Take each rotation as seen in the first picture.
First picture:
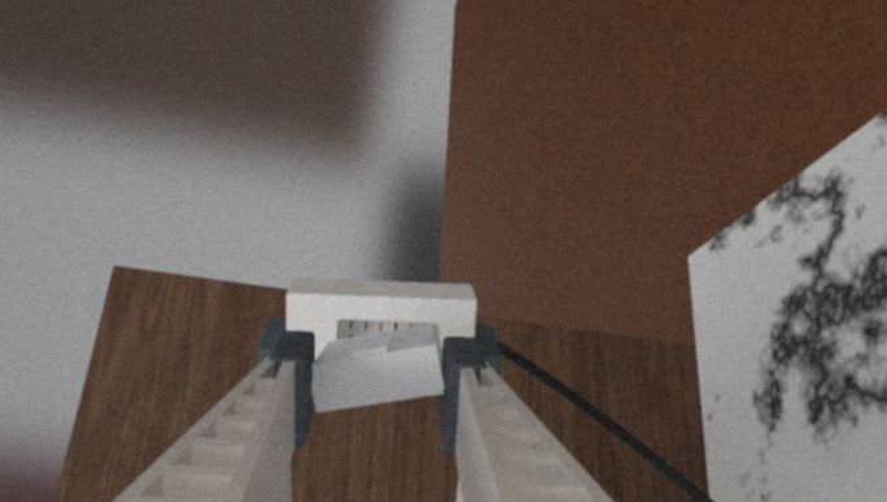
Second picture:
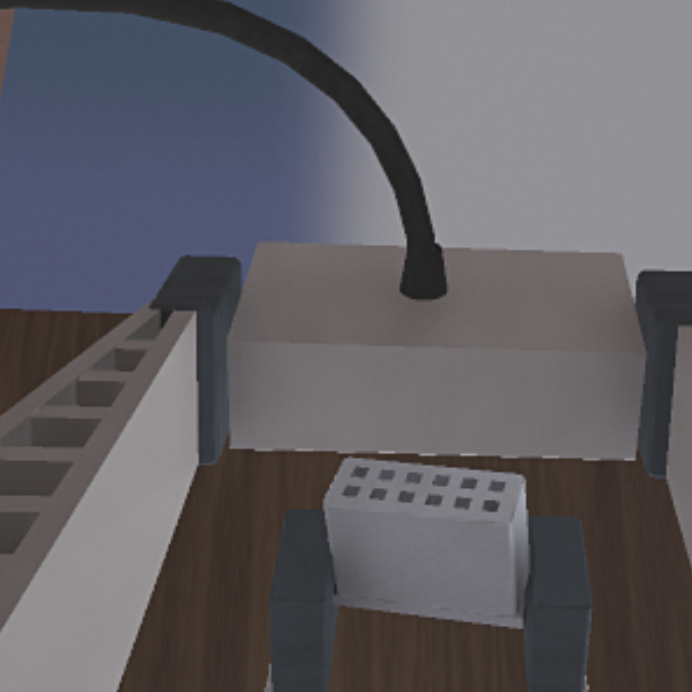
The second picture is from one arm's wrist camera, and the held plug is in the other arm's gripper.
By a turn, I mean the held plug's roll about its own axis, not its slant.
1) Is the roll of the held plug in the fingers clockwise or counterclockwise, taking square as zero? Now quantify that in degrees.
14° counterclockwise
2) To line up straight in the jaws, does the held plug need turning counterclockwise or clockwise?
clockwise
